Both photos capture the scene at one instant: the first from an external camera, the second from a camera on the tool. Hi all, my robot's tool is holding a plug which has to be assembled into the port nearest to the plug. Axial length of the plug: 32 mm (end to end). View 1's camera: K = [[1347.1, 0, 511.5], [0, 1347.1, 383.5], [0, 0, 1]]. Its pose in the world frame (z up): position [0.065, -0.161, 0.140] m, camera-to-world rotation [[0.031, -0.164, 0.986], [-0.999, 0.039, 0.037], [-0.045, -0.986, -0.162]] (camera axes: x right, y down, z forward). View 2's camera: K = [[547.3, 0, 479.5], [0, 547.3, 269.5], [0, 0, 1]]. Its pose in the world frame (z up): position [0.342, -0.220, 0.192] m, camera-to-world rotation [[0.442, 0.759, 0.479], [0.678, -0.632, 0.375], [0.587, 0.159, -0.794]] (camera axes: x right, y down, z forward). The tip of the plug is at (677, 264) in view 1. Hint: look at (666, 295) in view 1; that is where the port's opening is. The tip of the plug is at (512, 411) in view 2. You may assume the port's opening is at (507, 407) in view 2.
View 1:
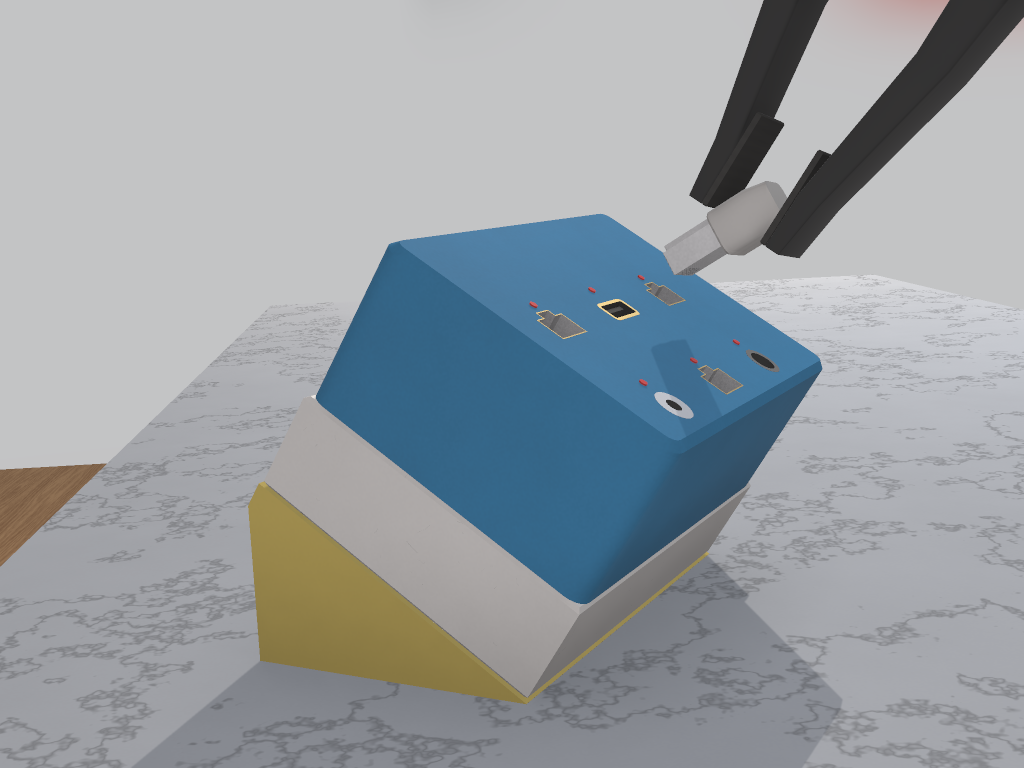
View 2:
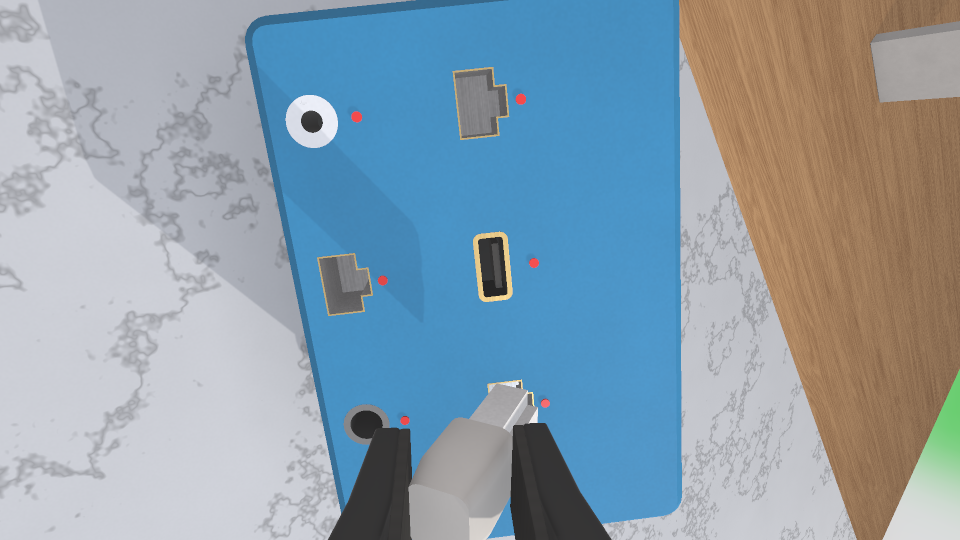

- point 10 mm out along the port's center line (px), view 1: (684, 263)
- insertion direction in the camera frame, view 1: [-0.44, 0.81, 0.39]
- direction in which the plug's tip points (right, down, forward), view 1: [-0.75, 0.46, 0.47]
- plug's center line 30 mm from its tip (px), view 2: (444, 512)
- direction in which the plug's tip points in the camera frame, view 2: [0.40, -0.30, 0.87]
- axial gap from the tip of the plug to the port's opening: 10 mm
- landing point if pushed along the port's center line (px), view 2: (507, 388)
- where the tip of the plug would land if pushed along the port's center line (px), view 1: (658, 296)

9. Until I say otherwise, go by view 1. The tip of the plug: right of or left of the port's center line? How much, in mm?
left, 2 mm

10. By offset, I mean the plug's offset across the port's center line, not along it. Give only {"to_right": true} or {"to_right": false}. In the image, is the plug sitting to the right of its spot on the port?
{"to_right": false}

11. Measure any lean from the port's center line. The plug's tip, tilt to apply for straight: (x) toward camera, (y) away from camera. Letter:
x

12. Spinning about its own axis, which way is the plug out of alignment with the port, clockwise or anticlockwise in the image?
It's out clockwise.

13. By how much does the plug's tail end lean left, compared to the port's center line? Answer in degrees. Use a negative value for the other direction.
-26

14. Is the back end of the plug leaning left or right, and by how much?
Right, 26°

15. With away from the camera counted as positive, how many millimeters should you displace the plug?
4 mm
